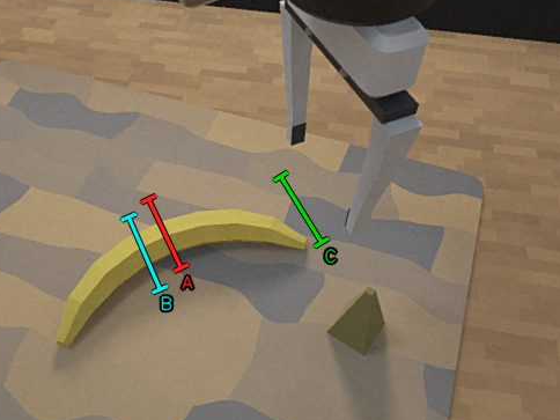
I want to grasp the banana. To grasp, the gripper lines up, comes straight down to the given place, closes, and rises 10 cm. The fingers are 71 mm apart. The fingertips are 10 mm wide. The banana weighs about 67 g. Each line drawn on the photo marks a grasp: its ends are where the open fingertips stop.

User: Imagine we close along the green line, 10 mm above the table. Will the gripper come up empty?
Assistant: Yes
